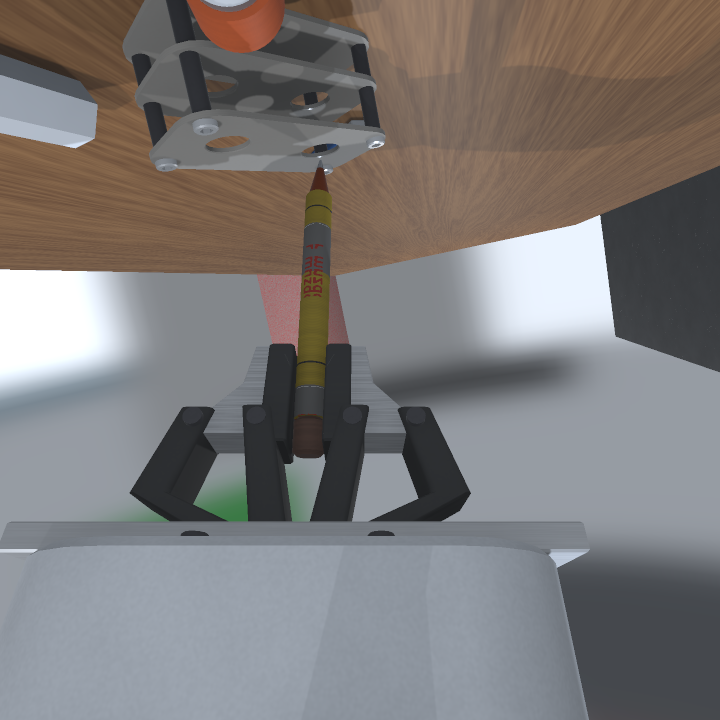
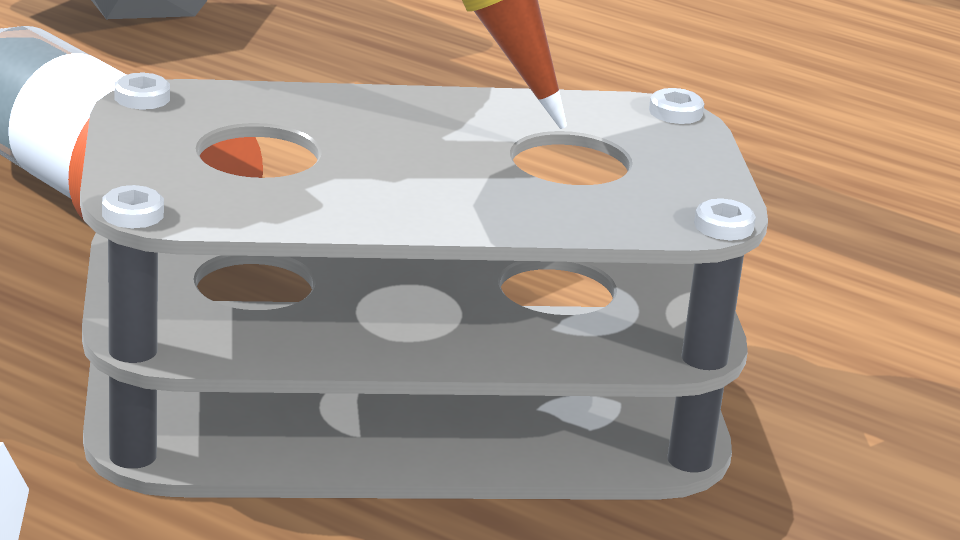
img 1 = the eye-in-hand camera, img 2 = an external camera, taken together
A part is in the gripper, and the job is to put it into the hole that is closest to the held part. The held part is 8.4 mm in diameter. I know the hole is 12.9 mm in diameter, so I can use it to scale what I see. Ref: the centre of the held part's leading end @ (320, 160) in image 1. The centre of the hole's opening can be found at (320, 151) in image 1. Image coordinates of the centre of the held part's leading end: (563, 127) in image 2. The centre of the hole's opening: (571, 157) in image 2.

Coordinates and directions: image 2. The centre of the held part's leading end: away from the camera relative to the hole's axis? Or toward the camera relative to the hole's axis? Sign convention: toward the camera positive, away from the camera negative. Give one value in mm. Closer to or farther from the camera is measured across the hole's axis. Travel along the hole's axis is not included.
0

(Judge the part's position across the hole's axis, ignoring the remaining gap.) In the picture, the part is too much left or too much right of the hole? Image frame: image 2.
Too much left

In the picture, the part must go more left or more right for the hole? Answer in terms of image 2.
More right

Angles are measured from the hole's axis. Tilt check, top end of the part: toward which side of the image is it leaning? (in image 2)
Left

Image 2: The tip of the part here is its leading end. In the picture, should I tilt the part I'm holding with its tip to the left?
Yes

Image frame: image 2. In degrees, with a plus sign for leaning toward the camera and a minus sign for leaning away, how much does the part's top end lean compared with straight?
-11°

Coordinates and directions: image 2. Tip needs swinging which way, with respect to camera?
Away from the camera.
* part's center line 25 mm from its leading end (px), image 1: (318, 221)
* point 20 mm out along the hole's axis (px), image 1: (332, 211)
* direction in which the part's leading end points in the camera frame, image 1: [0.00, -0.93, 0.38]
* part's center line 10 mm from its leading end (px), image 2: (525, 44)
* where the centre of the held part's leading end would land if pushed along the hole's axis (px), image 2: (560, 155)
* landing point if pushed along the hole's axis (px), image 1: (318, 150)

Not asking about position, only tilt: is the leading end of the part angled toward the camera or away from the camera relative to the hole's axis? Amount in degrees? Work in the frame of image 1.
away, 30°

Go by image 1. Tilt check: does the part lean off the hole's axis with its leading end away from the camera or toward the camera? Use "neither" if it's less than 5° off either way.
away
